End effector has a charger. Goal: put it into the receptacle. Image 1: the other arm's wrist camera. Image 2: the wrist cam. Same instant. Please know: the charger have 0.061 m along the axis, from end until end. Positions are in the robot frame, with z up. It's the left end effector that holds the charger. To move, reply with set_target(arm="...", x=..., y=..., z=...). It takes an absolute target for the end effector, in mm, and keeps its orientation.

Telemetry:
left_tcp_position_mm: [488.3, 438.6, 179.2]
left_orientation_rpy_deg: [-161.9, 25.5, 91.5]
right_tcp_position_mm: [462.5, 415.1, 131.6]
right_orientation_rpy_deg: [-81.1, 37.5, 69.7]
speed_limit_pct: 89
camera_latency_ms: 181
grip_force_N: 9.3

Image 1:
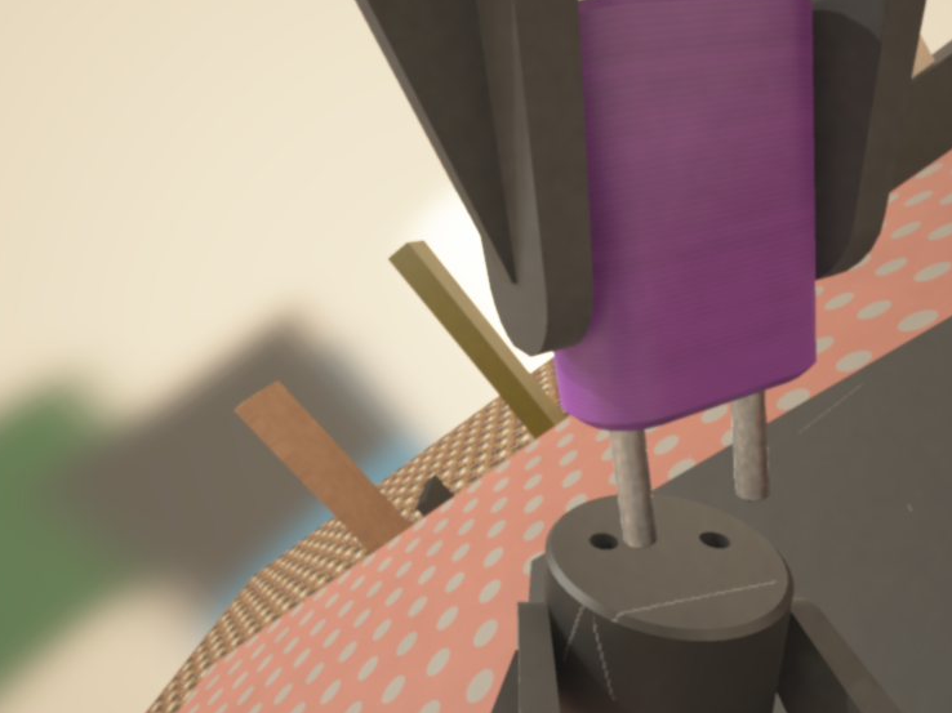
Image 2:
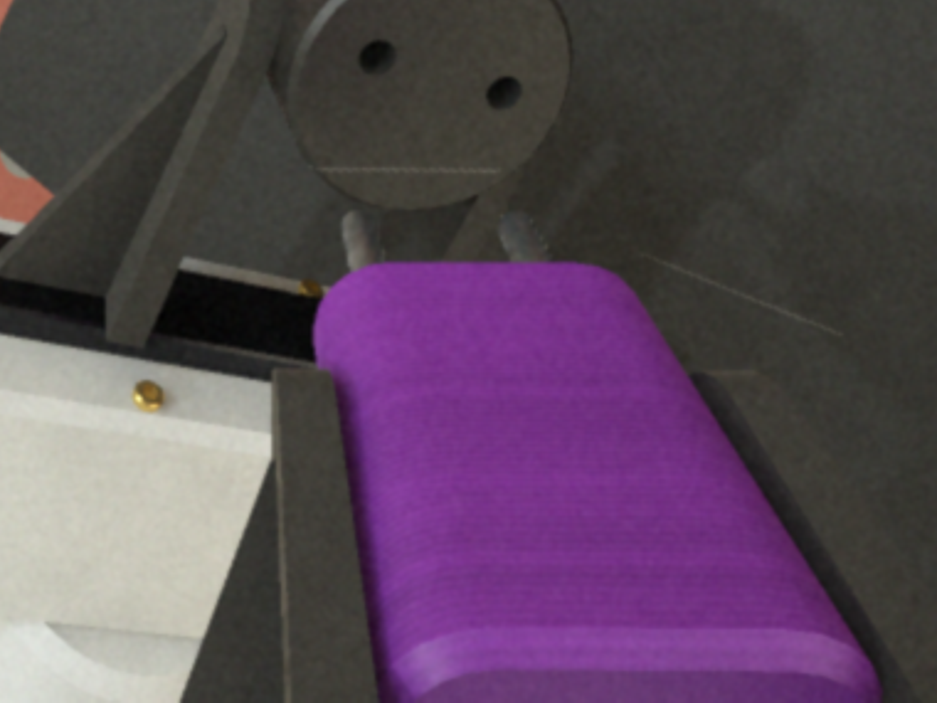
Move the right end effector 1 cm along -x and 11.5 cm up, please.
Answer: set_target(arm="right", x=452.5, y=415.1, z=246.6)
